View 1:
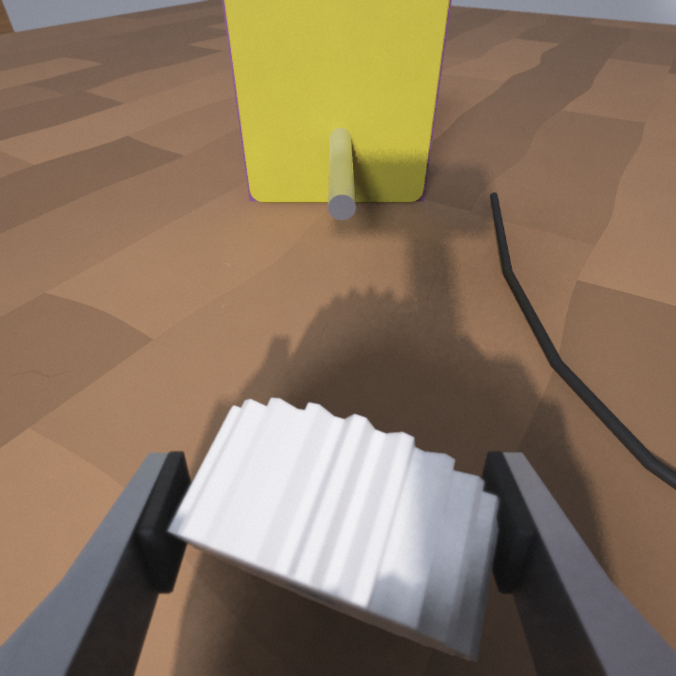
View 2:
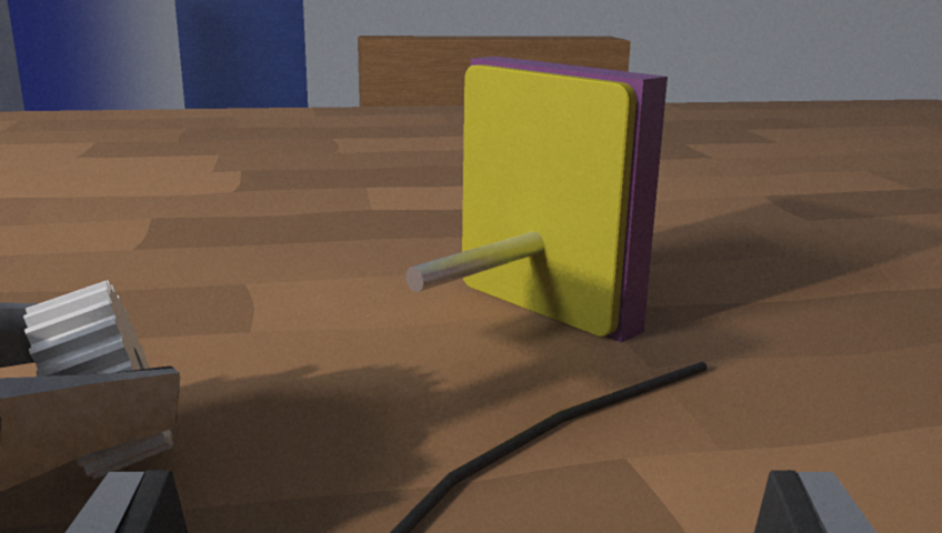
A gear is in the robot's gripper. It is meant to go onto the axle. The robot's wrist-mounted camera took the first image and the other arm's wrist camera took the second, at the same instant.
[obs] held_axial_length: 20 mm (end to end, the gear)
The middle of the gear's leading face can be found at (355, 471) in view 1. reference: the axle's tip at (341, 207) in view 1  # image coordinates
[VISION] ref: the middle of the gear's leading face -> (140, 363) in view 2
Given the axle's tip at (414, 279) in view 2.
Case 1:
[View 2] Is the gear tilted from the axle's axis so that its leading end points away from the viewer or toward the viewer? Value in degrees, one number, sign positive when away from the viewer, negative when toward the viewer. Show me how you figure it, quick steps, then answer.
If it were straight, the gear would be seen about 71° from end-on
It's seen about 95° from end-on
Its back end leans 95 - 71 = 24° away from the viewer, so its leading end points toward the viewer
Answer: -24
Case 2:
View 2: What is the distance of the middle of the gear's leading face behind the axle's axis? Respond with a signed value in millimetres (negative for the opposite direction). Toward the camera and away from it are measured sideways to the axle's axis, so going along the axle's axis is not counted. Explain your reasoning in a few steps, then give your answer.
View 2: leading end at (140, 363), axle at (414, 279)
View 1: leading end at (355, 471), axle at (341, 207)
Let g be the gap along the axis, d the offset away from view 2's camera, and s the offset downward in view 2
s ≈ 0.3 mm
In view 2 it looks 76.9 mm out along the axis: 0.79 g + 0.61 d = 76.9
In view 1 it looks 1.4 mm across the axis (right is positive): -0.91 d + 0.41 s = 1.4
Solving: g = 98.4 mm, d = -1.4 mm
Answer: -1.4
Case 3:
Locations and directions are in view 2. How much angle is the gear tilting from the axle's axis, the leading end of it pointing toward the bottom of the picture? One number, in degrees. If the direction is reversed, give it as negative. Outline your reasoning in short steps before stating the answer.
Leading end at (140, 363)
10 mm back along its center line: (102, 378)
If it were straight, that would be at (103, 375)
The difference has a component of 2.7 px toward the bottom of the picture
At about 3.8 px/mm, that's 2.7 / 3.8 = 0.7 mm
Its back end leans asin(0.7 / 10) = 4° that way, so its leading end points toward the top of the picture
Answer: -4
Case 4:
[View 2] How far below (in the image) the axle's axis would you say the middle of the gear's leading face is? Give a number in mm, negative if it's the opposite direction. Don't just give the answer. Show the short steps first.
Leading end at (140, 363), axle at (414, 279)
Gap along the axis ≈ 98.2 mm
Pushed straight on, it lands at (417, 279)
Its miss has a component of 0.8 px toward the bottom of the picture
Scale that way ≈ 2.89 px/mm
Offset = 0.8 / 2.89 = 0.3 mm
Answer: 0.3
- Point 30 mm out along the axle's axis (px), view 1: (342, 257)
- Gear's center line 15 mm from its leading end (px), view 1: (325, 560)
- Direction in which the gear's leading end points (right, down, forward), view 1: [0.34, -0.80, 0.50]
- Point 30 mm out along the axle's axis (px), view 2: (344, 300)
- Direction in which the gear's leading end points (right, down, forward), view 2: [0.89, -0.35, 0.29]
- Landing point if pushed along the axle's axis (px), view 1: (346, 206)
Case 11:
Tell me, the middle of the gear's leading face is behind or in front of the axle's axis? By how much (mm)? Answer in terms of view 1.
In front, 0.3 mm
